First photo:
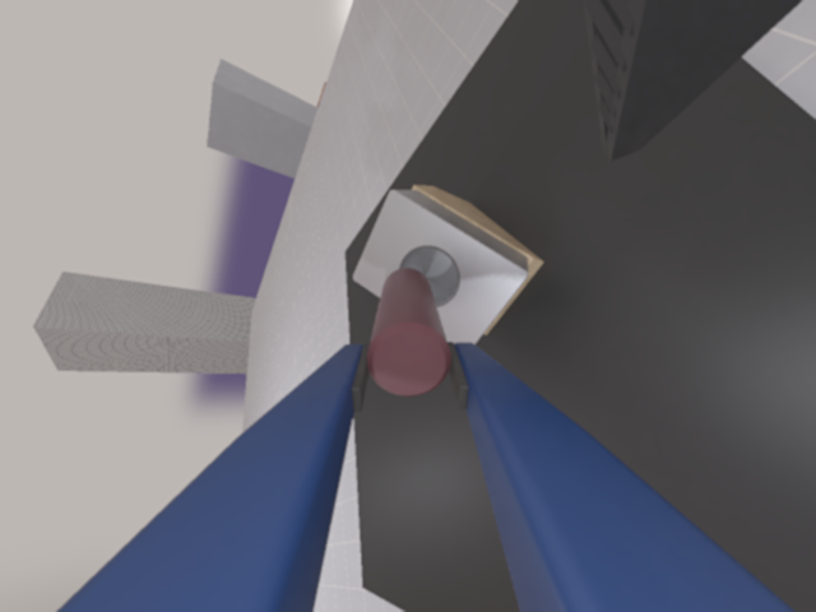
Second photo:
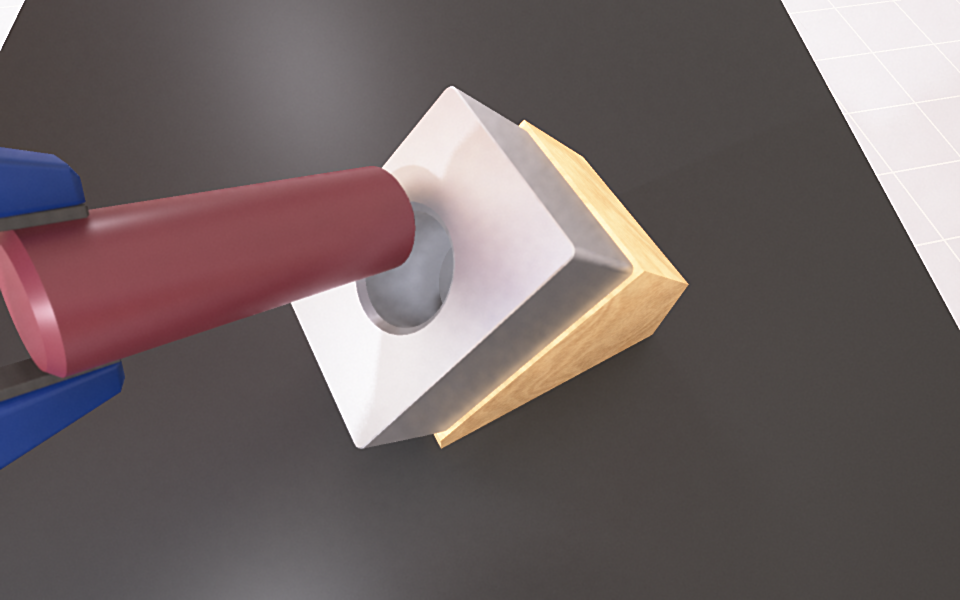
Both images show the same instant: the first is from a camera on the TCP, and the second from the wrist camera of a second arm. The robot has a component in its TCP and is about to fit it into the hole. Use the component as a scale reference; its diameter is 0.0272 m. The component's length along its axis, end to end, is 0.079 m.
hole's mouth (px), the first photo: x=428, y=277
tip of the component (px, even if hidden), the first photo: x=406, y=290
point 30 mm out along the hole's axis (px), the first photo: x=409, y=293
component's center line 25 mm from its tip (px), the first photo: x=407, y=305
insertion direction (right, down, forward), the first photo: [0.36, -0.33, 0.87]
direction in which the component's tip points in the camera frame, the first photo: [-0.01, -0.34, 0.94]
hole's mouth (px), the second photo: x=401, y=268
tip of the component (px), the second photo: x=385, y=217
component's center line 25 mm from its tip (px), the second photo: x=303, y=237
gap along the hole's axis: 4.5 mm
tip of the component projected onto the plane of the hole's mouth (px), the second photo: x=396, y=220
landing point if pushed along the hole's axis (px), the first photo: x=409, y=288

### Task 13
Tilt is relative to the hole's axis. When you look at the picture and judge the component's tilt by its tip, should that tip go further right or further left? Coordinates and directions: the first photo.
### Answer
The tip should go further right.

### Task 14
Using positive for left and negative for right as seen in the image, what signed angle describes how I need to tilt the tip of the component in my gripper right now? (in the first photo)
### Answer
-22°

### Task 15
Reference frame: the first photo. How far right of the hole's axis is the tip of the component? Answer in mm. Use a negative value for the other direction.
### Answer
-11.2

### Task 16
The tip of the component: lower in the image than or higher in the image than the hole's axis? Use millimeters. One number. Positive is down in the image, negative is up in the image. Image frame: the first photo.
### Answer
7.5

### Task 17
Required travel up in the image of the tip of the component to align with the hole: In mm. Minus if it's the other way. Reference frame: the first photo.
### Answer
7.5
